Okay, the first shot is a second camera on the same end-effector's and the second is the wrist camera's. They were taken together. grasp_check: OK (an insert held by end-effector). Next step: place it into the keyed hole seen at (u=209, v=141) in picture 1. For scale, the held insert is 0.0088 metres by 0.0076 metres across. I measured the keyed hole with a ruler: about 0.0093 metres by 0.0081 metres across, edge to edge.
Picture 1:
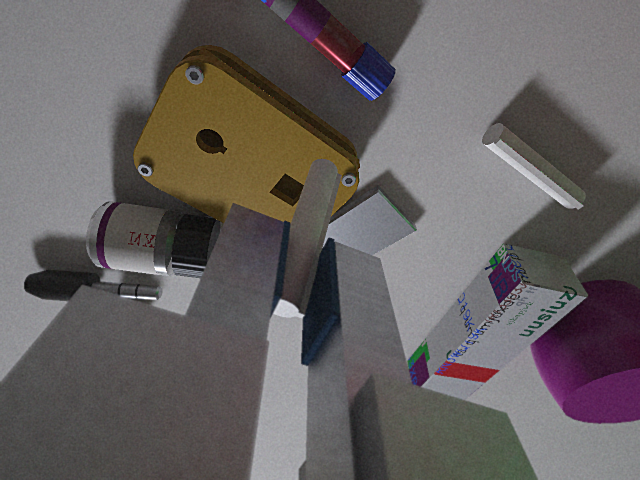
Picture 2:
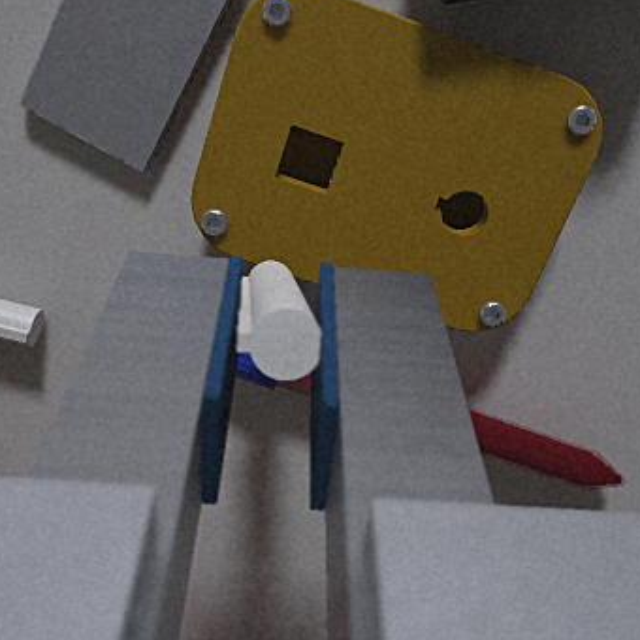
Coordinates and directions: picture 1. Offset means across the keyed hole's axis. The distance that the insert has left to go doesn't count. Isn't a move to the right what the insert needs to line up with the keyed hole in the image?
No
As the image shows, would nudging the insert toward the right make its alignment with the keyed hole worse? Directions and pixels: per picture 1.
Yes
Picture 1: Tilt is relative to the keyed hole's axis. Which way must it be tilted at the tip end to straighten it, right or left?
left
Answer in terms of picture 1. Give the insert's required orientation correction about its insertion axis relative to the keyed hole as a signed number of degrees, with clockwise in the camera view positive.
14°
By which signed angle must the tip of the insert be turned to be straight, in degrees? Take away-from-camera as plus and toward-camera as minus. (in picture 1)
+12°
